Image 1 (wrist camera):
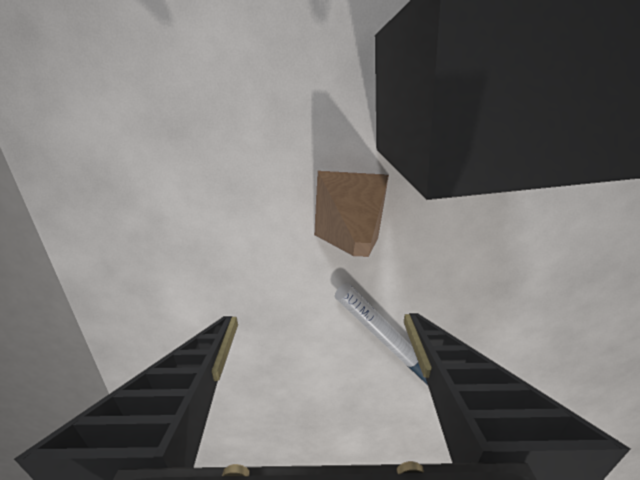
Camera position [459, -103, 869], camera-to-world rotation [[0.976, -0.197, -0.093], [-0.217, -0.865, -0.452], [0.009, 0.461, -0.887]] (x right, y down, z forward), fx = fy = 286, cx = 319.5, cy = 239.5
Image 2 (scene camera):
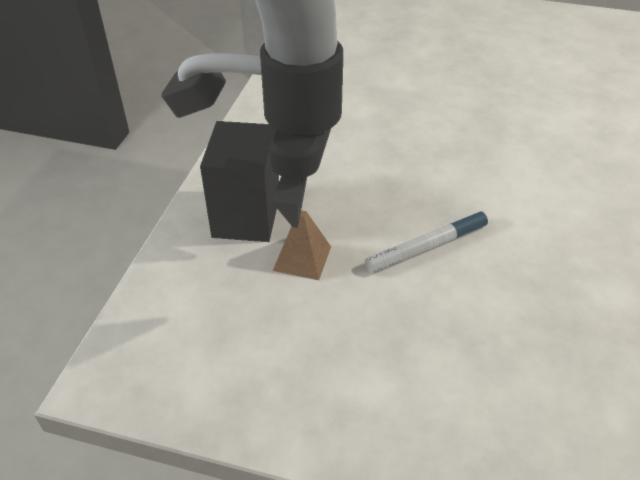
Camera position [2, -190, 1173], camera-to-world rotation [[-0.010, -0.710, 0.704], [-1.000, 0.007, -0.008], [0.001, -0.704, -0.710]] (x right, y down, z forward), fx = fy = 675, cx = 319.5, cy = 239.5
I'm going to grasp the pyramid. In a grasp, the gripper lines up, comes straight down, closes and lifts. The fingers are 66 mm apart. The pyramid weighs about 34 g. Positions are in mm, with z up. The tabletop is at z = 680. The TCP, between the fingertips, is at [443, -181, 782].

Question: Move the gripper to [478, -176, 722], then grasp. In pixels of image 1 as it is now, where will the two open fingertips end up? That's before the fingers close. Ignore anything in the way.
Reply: [321, 226] and [438, 224]

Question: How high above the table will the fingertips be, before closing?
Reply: 42 mm

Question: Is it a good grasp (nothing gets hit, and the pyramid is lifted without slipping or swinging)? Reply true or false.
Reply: true

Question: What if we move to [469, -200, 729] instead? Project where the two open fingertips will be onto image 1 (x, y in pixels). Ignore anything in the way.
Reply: [313, 270] and [426, 269]

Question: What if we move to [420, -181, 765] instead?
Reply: [200, 302] and [345, 300]
